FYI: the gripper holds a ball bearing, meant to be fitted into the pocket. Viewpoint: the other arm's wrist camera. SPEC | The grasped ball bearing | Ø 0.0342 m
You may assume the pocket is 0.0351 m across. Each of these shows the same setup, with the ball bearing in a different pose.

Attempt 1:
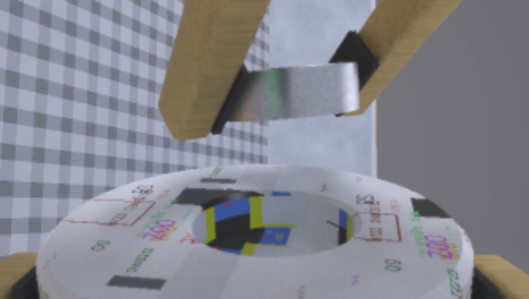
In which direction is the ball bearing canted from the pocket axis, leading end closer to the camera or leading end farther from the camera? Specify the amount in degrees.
closer, 7°
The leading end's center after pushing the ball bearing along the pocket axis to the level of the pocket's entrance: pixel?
[286, 191]

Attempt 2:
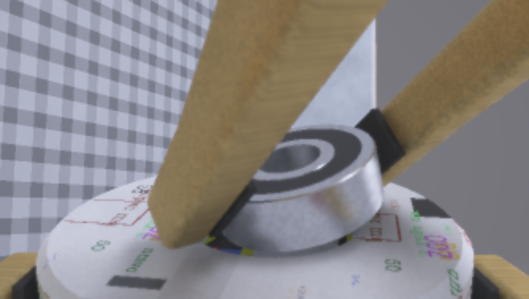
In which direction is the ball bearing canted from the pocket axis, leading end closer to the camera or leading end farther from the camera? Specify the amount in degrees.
farther, 8°
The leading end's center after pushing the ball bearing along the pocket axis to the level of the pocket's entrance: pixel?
[299, 224]

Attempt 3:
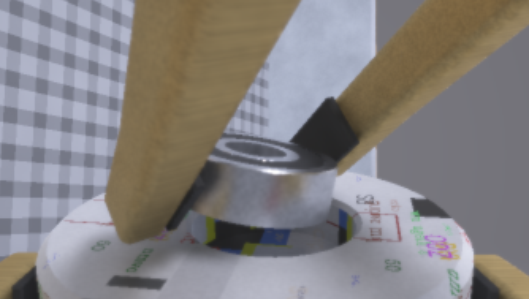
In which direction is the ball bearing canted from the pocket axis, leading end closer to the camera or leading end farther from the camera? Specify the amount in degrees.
closer, 3°
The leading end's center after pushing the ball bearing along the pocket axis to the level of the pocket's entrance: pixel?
[248, 222]

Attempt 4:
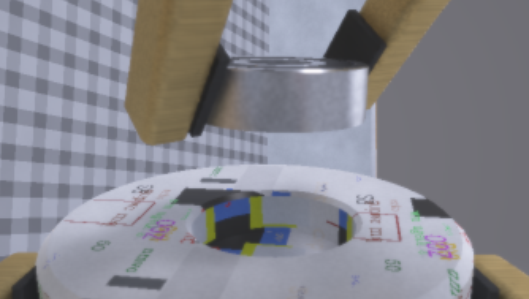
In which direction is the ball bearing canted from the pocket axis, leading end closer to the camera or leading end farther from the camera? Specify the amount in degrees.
closer, 1°
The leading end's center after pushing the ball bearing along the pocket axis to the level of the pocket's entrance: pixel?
[278, 222]

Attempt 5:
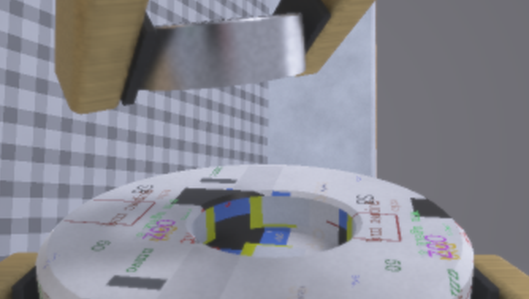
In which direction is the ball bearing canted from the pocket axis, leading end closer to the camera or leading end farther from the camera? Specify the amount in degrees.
closer, 1°
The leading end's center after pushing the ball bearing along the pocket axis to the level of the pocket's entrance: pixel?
[223, 224]
